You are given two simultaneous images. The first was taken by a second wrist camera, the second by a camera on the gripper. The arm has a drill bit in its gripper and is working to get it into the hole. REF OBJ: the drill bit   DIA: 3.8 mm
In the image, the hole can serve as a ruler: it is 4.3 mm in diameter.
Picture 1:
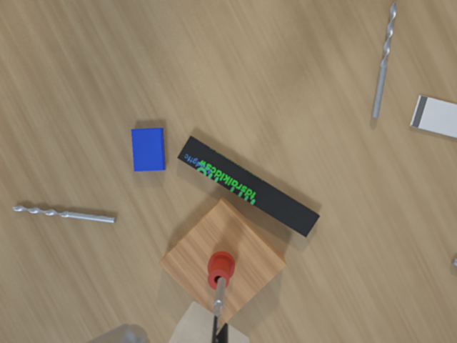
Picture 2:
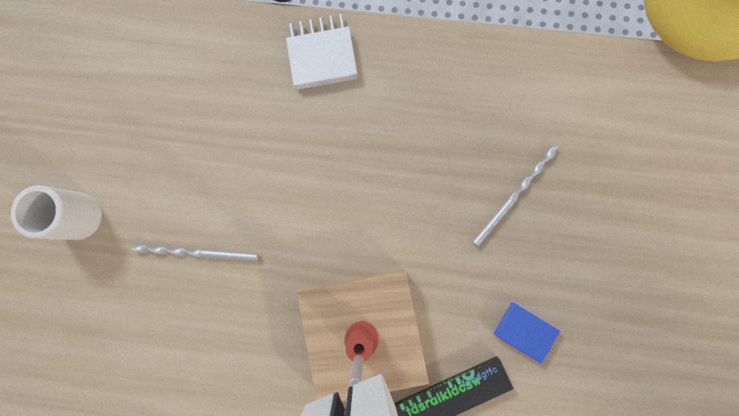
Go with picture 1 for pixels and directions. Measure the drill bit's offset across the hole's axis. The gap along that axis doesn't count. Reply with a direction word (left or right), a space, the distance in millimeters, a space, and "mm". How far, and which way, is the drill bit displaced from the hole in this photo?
right 2 mm
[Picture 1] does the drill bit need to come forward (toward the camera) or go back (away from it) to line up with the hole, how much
back, 2 mm
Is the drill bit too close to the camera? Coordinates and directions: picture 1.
Yes.
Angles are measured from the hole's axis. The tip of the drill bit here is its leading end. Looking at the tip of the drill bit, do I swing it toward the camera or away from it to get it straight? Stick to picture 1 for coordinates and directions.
Toward
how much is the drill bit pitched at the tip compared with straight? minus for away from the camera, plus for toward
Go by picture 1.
-2°
